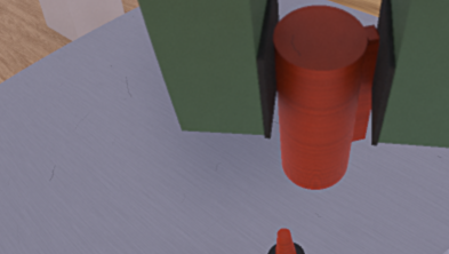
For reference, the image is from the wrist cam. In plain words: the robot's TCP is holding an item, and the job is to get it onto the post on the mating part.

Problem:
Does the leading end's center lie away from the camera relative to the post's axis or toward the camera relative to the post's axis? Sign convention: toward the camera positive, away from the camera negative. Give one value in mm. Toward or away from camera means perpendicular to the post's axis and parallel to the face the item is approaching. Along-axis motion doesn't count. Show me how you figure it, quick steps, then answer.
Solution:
Leading end at (314, 161), post at (283, 233)
Gap along the axis ≈ 18.0 mm
Pushed straight on, it lands at (316, 223)
Its miss has a component of 8.2 px away from the camera
Scale that way ≈ 3.72 px/mm
Offset = 8.2 / 3.72 = 2.2 mm
Final answer: -2.2
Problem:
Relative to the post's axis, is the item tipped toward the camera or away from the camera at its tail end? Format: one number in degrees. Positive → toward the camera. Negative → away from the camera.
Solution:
16
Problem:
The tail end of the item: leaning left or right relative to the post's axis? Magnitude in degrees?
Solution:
right, 1 degree
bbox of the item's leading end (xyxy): [281, 133, 348, 190]
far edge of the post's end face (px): (283, 228)
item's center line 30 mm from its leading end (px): (320, 48)
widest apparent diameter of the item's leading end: 66 px
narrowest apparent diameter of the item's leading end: 57 px
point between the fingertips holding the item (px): (323, 99)
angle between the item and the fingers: 0 degrees
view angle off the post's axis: 38 degrees
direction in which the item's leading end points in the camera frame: [0.01, 0.48, 0.88]
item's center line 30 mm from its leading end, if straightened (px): (310, 12)
